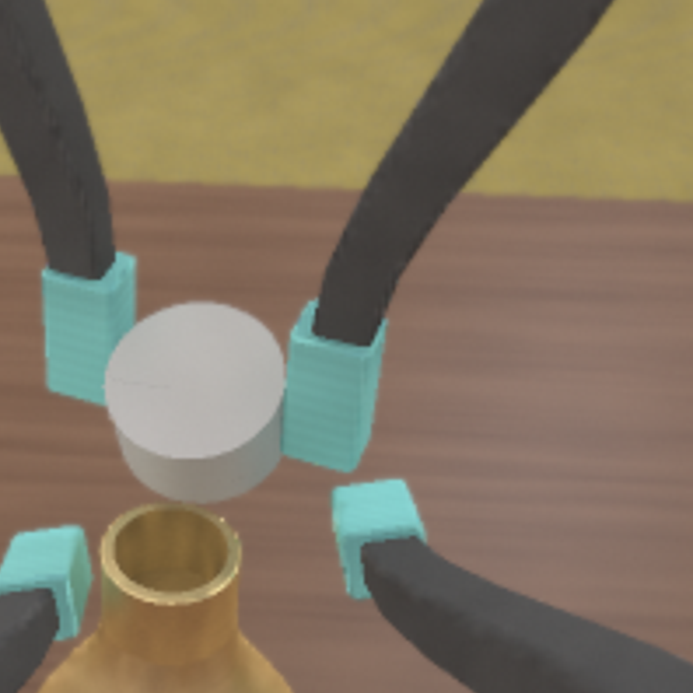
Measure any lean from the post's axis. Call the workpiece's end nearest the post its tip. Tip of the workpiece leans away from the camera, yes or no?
Yes
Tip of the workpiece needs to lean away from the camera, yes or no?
No
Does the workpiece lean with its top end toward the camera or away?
toward
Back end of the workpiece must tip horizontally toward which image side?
Right
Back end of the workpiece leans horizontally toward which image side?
Left
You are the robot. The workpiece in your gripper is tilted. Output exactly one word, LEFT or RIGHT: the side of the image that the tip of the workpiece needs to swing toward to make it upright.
LEFT
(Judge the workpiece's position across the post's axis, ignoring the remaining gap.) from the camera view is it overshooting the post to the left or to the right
to the right
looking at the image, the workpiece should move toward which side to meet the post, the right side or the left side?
the left side
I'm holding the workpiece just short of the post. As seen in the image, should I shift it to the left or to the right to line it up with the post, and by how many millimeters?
To the left, 3.9 mm
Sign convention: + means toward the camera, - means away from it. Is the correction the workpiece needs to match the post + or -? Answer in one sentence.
The correction is +.
